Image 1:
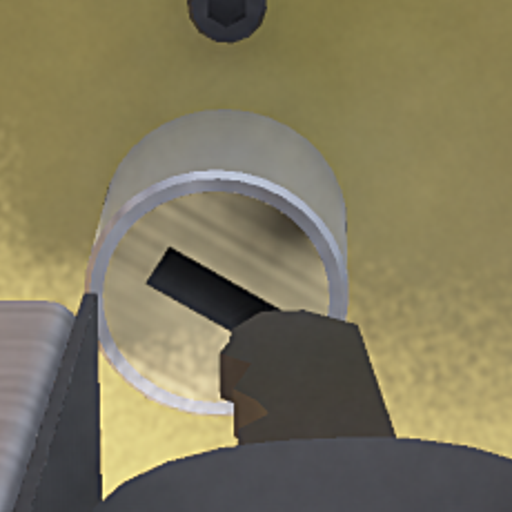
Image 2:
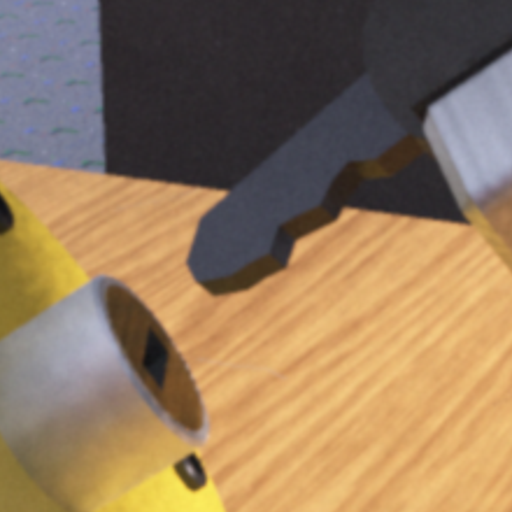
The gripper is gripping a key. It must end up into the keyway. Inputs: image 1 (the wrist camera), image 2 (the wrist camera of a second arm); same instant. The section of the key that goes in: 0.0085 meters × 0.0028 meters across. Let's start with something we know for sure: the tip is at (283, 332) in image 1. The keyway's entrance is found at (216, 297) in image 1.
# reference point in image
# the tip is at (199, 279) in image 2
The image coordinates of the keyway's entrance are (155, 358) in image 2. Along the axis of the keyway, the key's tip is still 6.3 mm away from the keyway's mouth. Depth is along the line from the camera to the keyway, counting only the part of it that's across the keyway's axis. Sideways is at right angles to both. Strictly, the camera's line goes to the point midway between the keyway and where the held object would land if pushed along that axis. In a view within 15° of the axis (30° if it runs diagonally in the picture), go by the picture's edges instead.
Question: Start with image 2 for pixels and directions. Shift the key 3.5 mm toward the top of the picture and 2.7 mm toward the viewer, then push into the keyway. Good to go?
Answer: No. That move goes the wrong way. Swing the key's tail end 7° toward the bottom of the picture, pivoting on its tip. Roll it 32° clockwise, as seen from its tail end. Shift the key 3.5 mm toward the bottom of the picture and 2.7 mm toward the viewer. Then slide it straight in.
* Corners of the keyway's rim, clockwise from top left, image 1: (169, 245), (287, 312), (262, 349), (145, 283)
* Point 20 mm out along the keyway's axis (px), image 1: (198, 445)
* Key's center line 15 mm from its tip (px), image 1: (306, 428)
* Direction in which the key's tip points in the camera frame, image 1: [-0.11, -0.16, 0.98]
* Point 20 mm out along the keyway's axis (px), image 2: (354, 230)
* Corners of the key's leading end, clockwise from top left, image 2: (185, 262), (203, 277), (213, 296), (195, 282)
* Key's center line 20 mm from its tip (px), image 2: (383, 122)
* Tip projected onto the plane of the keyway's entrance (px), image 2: (140, 318)
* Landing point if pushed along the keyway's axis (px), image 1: (284, 291)
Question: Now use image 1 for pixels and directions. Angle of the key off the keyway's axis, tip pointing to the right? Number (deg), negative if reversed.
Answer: -5
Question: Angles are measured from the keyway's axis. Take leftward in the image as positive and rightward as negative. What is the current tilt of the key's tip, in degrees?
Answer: 5°
